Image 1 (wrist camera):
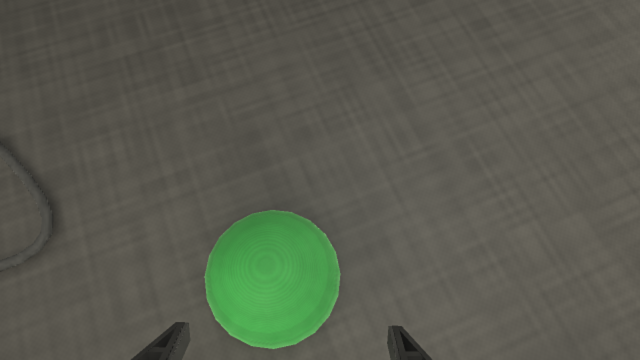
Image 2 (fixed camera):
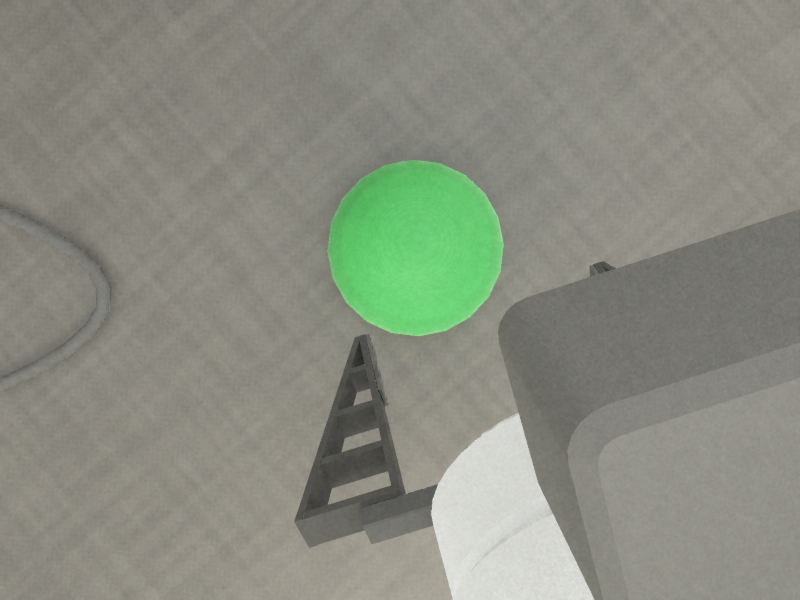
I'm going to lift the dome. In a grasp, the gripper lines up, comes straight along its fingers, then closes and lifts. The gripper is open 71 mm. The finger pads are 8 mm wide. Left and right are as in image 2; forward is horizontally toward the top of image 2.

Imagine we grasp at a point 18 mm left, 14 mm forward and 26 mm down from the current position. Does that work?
No
